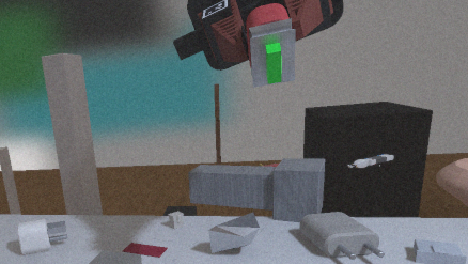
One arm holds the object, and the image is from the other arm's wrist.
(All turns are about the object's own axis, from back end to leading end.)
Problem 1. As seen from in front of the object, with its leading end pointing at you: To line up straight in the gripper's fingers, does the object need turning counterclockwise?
Yes
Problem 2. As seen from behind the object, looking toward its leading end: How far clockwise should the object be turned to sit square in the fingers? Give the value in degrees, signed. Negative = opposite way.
12
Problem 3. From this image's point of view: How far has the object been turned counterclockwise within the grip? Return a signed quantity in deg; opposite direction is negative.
-12
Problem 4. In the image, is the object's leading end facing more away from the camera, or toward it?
Toward
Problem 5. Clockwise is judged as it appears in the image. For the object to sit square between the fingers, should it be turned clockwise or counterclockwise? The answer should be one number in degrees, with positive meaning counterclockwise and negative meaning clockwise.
12
